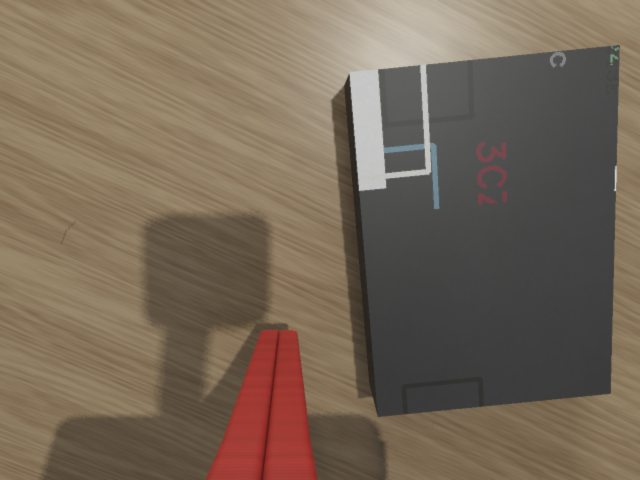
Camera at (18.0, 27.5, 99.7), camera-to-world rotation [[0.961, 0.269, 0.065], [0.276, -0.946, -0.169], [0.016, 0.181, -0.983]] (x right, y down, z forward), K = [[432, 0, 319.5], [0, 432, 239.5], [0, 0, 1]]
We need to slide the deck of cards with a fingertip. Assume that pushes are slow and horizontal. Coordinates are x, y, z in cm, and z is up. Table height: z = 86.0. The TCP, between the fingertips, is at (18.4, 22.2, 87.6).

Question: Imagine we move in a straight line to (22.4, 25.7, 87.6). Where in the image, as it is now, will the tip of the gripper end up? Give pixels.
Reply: (443, 262)

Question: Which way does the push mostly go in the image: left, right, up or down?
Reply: right

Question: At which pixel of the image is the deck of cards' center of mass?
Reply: (476, 238)

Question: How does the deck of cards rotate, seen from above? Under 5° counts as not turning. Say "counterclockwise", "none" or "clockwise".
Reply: none
